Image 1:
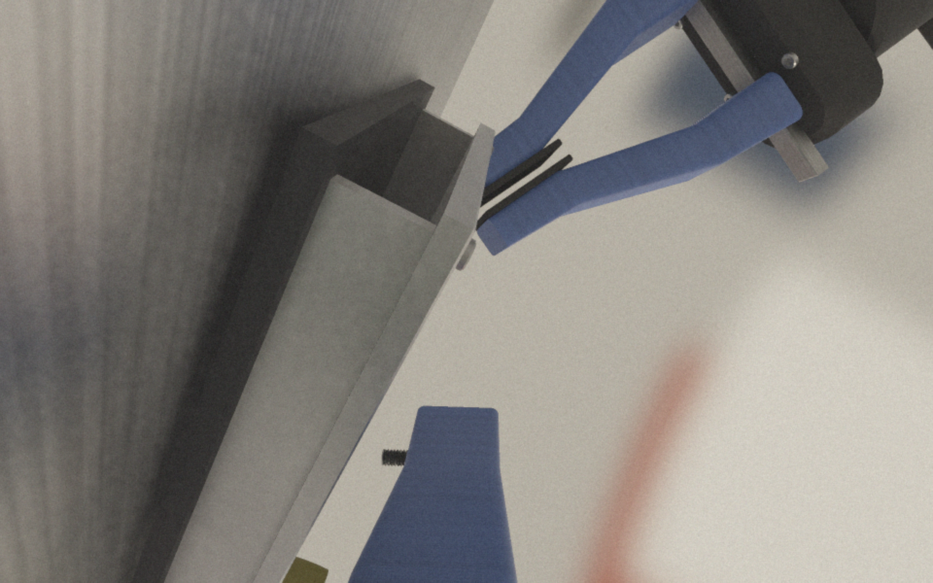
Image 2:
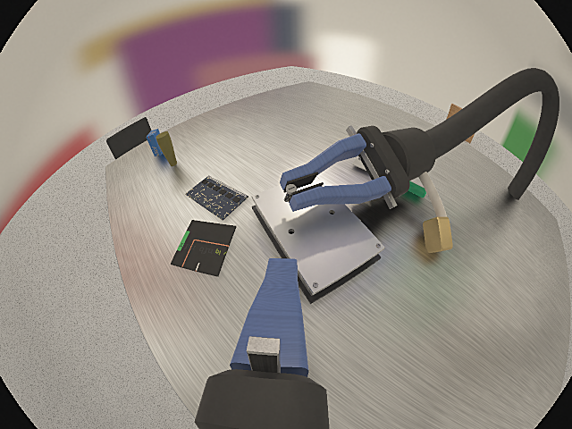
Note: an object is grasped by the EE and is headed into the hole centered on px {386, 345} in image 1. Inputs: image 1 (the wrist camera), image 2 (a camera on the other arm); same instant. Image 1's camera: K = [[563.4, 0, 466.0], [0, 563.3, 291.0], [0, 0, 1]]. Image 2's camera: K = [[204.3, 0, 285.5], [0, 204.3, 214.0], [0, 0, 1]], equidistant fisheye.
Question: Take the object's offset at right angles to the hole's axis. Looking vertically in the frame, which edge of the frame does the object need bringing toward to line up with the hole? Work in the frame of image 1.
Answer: The top edge
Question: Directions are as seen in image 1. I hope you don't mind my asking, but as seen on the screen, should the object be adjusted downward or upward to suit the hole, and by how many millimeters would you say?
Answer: Upward, 28.9 mm
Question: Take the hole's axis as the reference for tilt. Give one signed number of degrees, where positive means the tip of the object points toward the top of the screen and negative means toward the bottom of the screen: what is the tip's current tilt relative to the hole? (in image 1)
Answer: -22
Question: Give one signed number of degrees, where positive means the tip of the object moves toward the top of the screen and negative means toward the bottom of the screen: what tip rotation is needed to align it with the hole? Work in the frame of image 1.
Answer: 22
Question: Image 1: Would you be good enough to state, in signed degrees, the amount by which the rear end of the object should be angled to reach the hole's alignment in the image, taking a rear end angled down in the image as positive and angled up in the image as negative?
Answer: +22°
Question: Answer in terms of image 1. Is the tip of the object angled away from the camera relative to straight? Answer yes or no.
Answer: yes
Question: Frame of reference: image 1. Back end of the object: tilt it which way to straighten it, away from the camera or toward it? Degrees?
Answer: Away from the camera, 15°
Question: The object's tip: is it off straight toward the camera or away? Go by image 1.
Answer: Away, by 15°.
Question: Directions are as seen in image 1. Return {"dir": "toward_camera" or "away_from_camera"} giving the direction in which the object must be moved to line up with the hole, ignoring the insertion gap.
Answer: {"dir": "toward_camera"}
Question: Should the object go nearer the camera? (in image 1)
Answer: Yes
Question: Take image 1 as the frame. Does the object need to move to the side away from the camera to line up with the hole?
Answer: No
